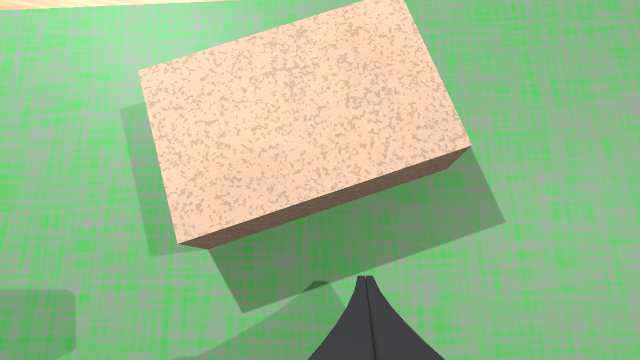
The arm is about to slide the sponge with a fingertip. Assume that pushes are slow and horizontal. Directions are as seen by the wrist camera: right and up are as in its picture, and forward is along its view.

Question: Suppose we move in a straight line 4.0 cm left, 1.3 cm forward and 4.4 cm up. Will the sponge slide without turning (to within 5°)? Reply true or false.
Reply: false

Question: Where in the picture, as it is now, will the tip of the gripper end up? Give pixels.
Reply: [254, 167]

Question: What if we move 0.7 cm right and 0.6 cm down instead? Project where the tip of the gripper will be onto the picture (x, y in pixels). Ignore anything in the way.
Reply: [384, 312]

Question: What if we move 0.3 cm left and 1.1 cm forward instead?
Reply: [353, 285]
